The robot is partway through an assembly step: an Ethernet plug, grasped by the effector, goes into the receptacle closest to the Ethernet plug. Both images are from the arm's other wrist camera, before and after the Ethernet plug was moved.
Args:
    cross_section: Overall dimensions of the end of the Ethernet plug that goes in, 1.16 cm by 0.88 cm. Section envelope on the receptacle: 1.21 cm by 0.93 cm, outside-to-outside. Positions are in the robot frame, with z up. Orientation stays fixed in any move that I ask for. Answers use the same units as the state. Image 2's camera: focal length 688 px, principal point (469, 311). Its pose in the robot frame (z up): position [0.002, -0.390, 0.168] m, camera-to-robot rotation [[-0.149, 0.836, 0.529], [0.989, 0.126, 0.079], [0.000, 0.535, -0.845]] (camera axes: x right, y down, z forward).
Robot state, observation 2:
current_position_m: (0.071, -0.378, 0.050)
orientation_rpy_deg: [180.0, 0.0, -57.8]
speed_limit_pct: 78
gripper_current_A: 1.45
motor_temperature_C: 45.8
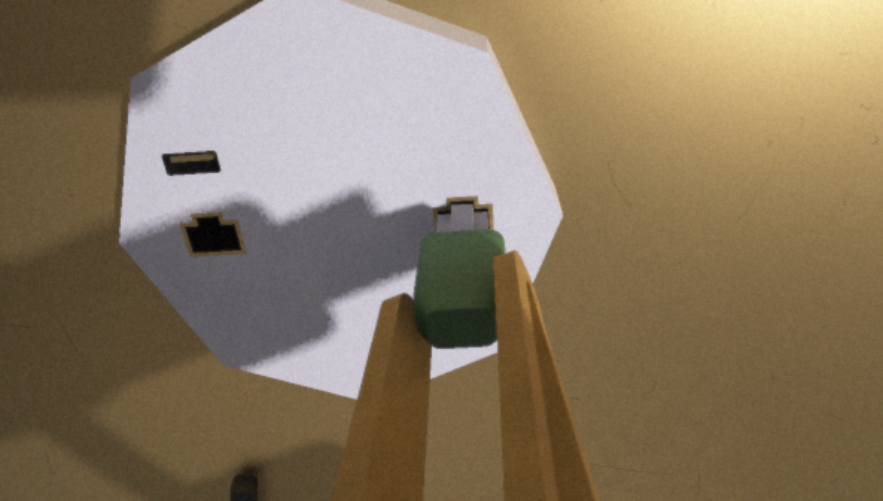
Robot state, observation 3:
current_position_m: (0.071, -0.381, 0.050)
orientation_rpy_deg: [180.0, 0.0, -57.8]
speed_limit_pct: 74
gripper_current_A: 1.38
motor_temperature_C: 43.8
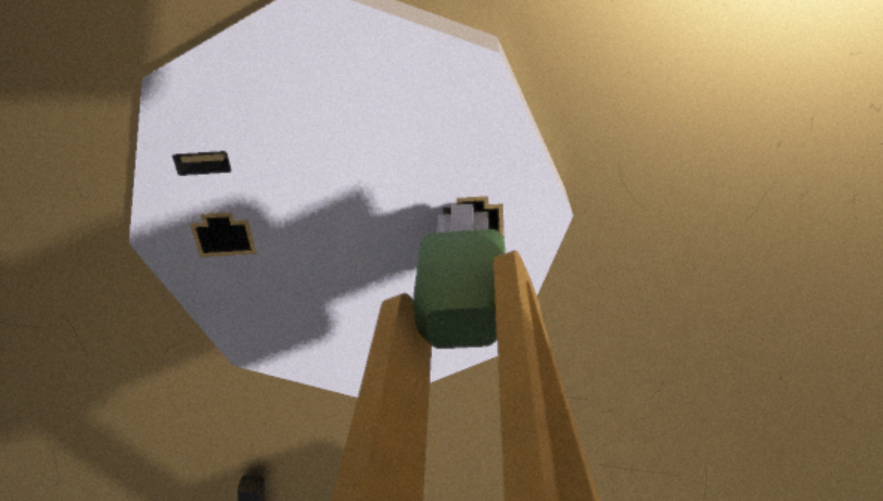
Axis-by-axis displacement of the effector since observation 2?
(0.000, -0.003, 0.000)
